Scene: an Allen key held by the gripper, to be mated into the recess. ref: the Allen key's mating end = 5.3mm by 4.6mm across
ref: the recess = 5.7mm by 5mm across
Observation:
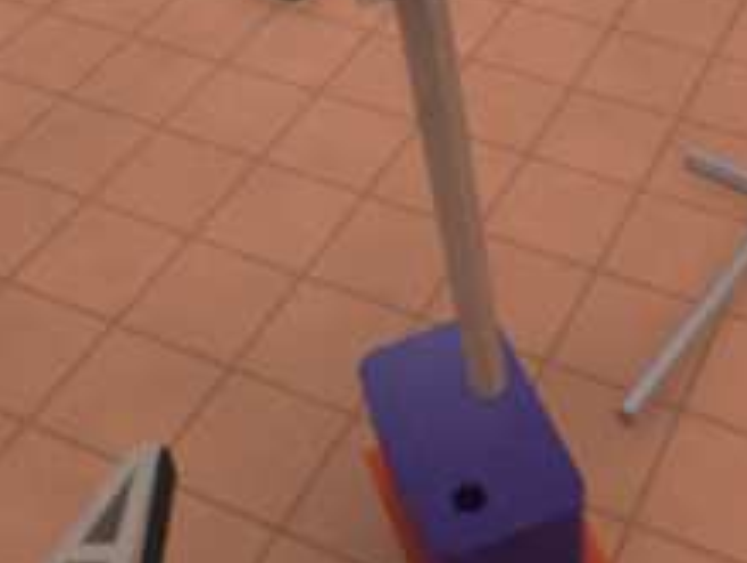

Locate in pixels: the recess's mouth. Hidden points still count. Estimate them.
x=469, y=497
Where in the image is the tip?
x=488, y=385
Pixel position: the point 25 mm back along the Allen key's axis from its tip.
x=467, y=262
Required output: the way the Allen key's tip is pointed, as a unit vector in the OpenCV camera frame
[0.13, 0.57, 0.81]
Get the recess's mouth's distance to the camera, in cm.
17.6 cm
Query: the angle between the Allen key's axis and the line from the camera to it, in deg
37
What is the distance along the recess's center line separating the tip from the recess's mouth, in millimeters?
29.6
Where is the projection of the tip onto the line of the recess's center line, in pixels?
x=449, y=391
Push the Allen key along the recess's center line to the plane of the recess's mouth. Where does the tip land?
x=503, y=492
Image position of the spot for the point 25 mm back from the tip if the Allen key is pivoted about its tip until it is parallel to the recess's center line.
x=472, y=263
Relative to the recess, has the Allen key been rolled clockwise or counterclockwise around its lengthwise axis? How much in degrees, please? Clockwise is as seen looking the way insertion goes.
Hard to tell from this view: probably between 17° clockwise and 12° counterclockwise. I'd look again from closer, or from another side.
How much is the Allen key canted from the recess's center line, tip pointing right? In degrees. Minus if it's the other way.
1
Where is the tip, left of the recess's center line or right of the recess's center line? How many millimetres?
5.6 mm right
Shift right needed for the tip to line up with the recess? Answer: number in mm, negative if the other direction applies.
-5.6
